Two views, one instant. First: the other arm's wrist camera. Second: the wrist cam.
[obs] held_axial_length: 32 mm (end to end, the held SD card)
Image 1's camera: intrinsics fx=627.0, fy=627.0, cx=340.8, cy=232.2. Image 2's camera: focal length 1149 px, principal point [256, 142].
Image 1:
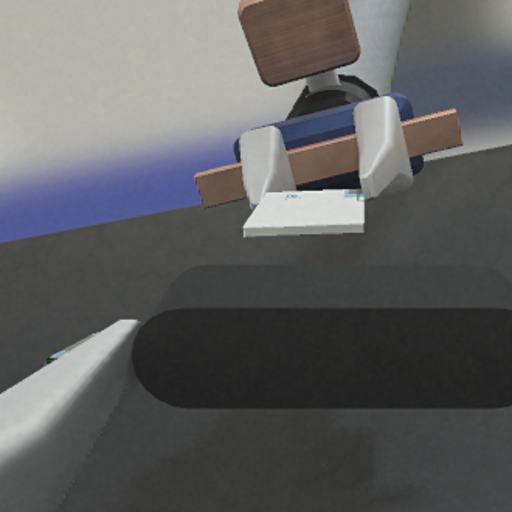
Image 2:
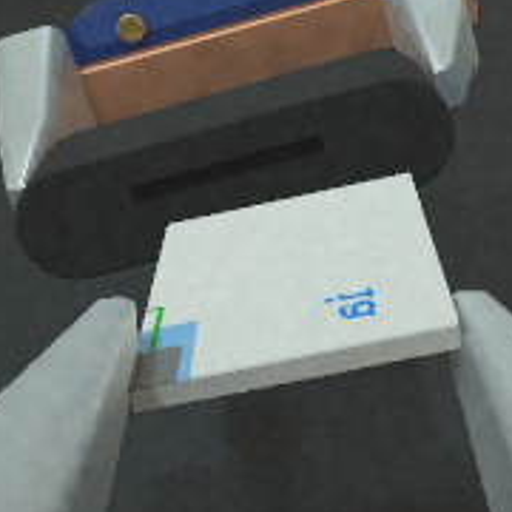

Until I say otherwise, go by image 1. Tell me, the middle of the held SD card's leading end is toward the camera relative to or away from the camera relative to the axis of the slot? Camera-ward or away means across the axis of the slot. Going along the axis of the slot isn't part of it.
toward
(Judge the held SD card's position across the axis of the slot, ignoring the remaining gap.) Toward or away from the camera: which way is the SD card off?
Toward the camera
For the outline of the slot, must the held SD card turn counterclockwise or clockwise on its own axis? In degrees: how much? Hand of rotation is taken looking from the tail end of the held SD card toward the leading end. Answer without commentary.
counterclockwise, 3°
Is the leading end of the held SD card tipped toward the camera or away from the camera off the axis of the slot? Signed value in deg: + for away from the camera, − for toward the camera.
-1
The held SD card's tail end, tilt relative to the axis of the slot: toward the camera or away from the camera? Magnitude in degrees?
away, 1°
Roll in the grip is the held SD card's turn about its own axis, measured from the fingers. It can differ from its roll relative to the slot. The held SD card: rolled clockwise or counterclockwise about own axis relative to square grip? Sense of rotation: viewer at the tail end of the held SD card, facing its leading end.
counterclockwise
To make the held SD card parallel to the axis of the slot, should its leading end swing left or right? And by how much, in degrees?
right, 2°
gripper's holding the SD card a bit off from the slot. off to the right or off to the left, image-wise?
to the left
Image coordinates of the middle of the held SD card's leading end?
[303, 230]
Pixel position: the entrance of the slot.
[343, 299]
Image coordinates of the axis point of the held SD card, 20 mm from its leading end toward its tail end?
[311, 206]
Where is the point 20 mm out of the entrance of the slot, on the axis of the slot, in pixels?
[342, 256]
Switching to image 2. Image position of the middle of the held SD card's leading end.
[290, 208]
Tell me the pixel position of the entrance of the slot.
[226, 170]
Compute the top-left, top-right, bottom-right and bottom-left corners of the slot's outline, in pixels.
[127, 187], [320, 134], [325, 152], [133, 205]
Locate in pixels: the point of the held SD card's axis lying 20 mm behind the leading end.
[292, 296]
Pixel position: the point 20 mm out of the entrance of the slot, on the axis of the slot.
[222, 227]
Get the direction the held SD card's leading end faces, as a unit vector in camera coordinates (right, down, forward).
[0.02, -0.30, 0.95]
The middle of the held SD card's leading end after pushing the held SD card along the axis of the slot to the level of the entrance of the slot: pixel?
[281, 132]
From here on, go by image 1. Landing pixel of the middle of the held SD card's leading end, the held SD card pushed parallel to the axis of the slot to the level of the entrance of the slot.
[293, 282]
